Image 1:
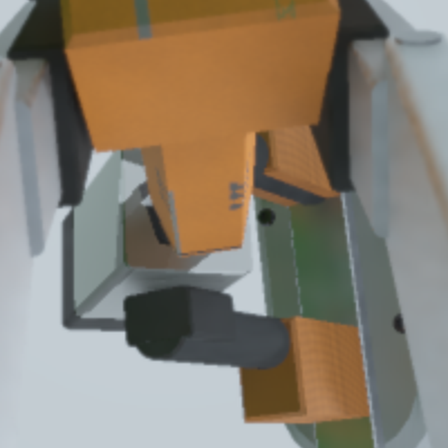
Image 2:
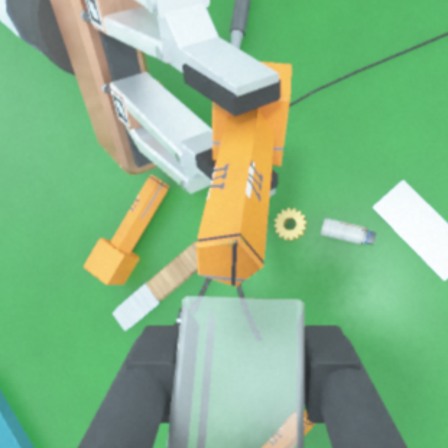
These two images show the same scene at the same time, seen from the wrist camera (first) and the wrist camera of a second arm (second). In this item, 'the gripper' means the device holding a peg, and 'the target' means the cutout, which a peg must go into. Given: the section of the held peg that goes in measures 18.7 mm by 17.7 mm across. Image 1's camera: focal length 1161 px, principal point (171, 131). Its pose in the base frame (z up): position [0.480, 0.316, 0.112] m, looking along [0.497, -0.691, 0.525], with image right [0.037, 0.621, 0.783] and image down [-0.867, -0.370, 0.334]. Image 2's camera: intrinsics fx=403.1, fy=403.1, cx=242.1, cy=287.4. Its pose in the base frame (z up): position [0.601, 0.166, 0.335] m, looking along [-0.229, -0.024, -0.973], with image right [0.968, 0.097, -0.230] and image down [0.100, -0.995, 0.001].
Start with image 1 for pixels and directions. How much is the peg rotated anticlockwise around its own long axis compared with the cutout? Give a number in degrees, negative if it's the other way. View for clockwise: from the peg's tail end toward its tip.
+5
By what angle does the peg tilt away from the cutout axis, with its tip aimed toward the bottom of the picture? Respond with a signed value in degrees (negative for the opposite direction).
0
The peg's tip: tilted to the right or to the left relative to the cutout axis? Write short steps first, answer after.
Tip at (203, 212)
50 mm back along its center line: (196, 101)
If it were straight, that would be at (315, 109)
The difference has a component of 112.2 px to the left
At about 6.61 px/mm, that's 112.2 / 6.61 = 17.0 mm
Its tail end leans asin(17.0 / 50) = 20° that way, so its tip points to the right
=> right
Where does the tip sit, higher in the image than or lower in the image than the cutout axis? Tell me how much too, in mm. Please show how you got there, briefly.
Tip at (203, 212), cutout at (187, 204)
Gap along the axis ≈ 14.0 mm
Pushed straight in, it lands at (180, 233)
Its miss has a component of 30.3 px toward the bottom of the picture
Scale that way ≈ 4.94 px/mm
Offset = 30.3 / 4.94 = 6.1 mm
=> lower, 6.1 mm
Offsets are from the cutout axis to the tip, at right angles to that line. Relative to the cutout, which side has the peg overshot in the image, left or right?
Left
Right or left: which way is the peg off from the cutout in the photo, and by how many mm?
Left, 1.4 mm
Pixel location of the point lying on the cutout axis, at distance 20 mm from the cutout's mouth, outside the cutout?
(221, 170)
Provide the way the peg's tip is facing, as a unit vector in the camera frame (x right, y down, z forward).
[0.05, 0.38, 0.92]
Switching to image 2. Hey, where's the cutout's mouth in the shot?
(246, 314)
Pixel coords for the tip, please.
(226, 264)
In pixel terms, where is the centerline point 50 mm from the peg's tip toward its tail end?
(243, 159)
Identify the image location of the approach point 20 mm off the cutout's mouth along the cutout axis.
(250, 242)
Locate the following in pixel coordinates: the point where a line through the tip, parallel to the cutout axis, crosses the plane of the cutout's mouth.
(222, 315)
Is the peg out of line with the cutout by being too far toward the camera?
No
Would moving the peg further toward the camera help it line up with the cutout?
Yes
